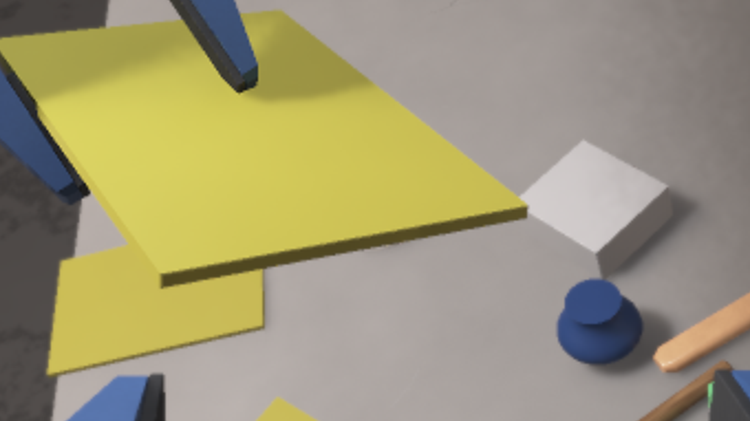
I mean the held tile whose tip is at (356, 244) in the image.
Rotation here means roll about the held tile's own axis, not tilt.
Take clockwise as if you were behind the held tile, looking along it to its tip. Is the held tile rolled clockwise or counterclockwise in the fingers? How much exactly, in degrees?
27° counterclockwise
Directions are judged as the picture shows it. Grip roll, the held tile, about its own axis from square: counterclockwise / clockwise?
clockwise
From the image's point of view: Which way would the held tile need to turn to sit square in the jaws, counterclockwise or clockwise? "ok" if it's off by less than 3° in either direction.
counterclockwise
